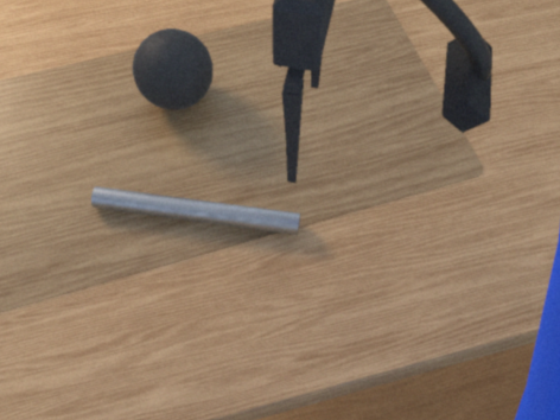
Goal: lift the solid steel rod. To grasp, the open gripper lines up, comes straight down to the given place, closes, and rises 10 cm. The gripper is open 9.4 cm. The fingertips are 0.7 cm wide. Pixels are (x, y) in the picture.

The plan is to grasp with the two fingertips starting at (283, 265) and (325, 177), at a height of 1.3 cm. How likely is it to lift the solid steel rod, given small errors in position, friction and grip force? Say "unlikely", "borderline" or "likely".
unlikely
